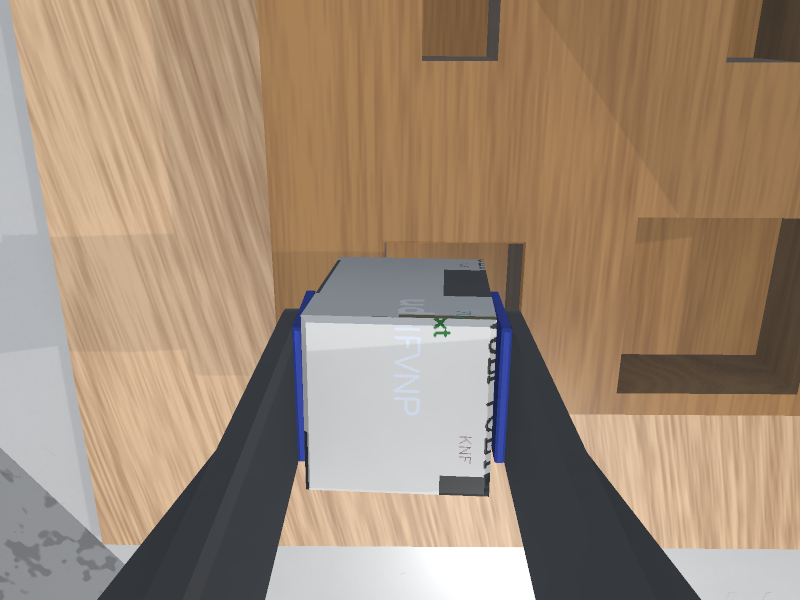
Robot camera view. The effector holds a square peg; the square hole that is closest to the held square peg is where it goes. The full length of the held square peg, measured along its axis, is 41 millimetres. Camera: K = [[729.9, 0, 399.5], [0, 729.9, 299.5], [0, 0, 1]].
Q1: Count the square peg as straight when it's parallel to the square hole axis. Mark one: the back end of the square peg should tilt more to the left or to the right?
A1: right

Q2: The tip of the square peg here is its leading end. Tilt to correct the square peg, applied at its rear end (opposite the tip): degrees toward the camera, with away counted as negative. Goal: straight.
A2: -5.7°

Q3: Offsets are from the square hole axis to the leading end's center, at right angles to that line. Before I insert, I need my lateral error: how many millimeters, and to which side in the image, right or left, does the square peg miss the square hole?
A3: 8.5 mm, left
